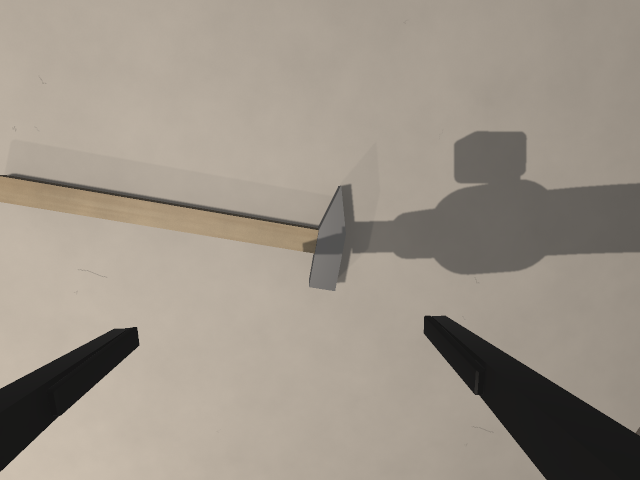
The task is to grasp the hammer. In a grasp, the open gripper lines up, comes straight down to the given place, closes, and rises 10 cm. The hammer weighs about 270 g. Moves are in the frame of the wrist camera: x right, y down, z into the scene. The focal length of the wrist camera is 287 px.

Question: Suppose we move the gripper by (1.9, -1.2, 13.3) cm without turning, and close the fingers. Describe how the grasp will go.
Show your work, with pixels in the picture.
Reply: Open fingertips: (265, 266) and (388, 262)
Their height above the table: 1.2 cm
Way in: clear.
The fingers overlap it by 1.0 cm from their tips.
Width at the pads: 2.2 cm
Once gripped, the pads press on it about 10° from head-on.
Weight: about 270 g
Center of mass: (301, 241), 2.8 cm horizontally from the middle of where it's gripped
The pads can hold that.
Answer: It's held firmly, and lifts cleanly.
